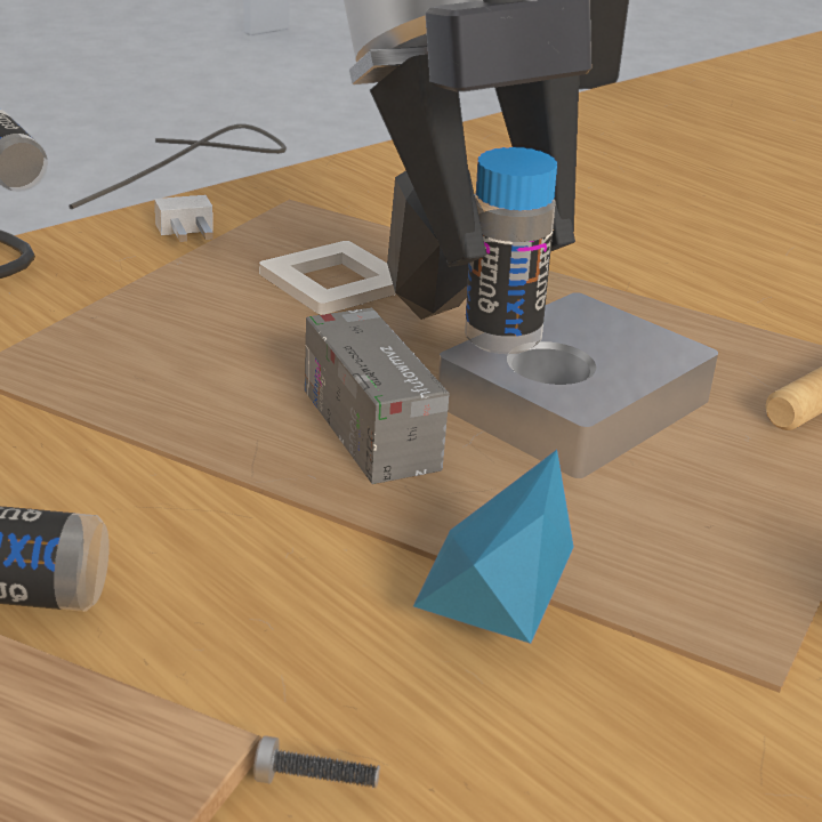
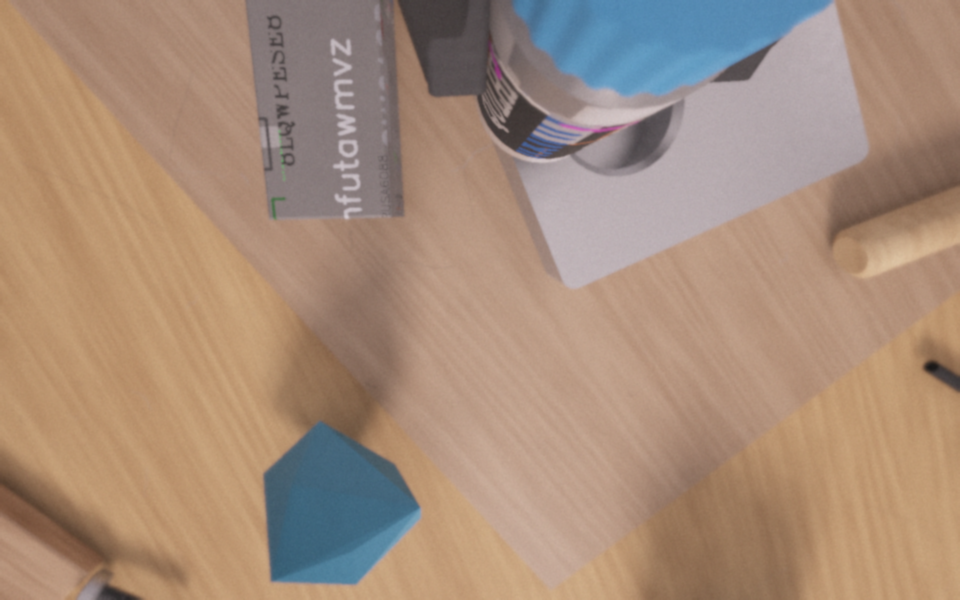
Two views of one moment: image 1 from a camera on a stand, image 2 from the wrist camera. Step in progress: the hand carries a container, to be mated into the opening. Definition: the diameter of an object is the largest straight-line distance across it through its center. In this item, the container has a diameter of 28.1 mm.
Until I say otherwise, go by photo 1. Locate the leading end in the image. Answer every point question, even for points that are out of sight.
(502, 337)

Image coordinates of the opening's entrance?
(551, 362)

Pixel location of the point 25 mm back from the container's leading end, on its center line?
(508, 275)

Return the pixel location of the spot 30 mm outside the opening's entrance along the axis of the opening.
(561, 290)

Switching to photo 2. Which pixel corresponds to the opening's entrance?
(618, 106)

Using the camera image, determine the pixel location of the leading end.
(540, 94)

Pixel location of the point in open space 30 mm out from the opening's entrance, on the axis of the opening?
(681, 66)

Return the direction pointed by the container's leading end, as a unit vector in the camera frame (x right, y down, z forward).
[-0.04, -0.20, 0.98]

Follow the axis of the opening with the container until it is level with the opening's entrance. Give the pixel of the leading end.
(528, 110)

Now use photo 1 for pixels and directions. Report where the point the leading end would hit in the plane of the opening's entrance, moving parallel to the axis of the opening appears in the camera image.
(499, 372)

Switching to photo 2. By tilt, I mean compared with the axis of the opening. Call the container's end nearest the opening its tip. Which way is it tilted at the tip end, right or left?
right

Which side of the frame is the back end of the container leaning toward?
Left

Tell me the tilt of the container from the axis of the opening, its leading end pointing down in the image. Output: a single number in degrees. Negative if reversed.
-1

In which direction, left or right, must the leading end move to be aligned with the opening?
right

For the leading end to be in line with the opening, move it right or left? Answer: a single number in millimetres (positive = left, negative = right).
-22.5

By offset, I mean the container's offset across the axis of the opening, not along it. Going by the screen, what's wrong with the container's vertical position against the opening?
It's low

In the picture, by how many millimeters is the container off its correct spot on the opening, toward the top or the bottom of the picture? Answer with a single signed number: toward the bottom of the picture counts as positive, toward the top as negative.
+1.3 mm

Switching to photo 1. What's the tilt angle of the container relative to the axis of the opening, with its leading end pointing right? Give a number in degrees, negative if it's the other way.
+1
